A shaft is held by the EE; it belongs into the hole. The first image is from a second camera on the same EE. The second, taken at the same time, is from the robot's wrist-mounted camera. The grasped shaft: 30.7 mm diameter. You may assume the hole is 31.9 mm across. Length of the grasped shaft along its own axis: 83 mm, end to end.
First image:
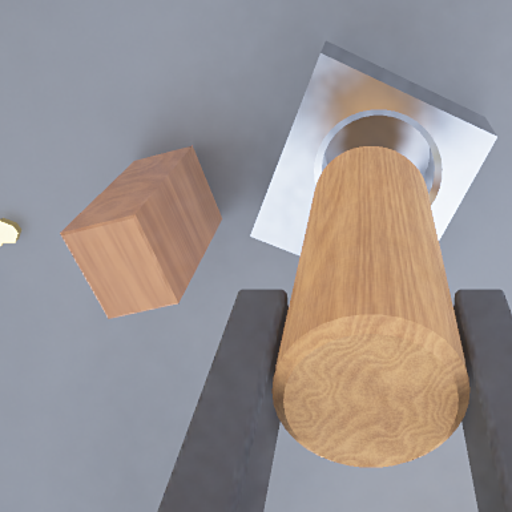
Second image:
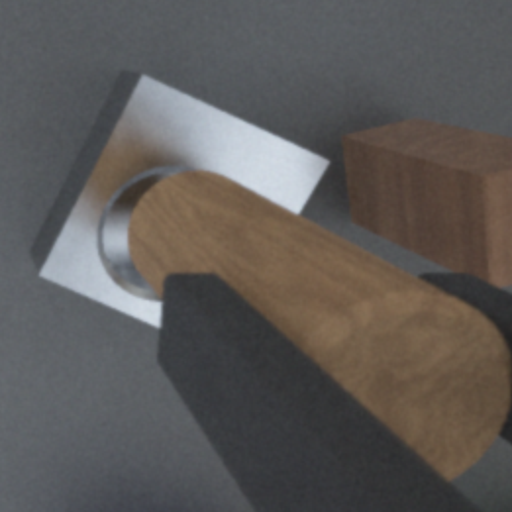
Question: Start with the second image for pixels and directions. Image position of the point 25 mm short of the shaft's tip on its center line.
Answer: (230,264)

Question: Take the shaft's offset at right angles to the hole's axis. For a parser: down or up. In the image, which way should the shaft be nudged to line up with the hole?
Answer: down

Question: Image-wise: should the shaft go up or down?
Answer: Down

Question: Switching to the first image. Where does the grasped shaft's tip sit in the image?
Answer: (371,199)

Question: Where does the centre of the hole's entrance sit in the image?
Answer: (378,174)

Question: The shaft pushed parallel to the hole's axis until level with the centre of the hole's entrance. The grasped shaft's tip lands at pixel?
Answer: (371,187)

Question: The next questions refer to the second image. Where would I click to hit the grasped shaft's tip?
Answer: (189,231)

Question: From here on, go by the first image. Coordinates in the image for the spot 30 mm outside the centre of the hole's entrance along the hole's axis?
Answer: (379,218)

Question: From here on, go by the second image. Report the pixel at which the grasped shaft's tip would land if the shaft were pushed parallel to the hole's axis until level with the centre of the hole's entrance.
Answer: (177,221)

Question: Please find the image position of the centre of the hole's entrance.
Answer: (168,235)

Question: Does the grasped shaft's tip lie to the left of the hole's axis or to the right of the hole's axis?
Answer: Right

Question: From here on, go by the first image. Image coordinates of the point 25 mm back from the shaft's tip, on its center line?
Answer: (371,239)

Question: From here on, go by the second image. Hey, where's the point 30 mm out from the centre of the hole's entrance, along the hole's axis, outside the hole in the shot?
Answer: (211,275)

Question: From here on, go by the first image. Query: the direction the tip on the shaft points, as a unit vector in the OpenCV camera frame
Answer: [0.00, -0.52, 0.85]

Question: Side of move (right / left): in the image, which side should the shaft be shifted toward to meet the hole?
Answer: Right

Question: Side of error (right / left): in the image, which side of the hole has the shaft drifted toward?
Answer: Left
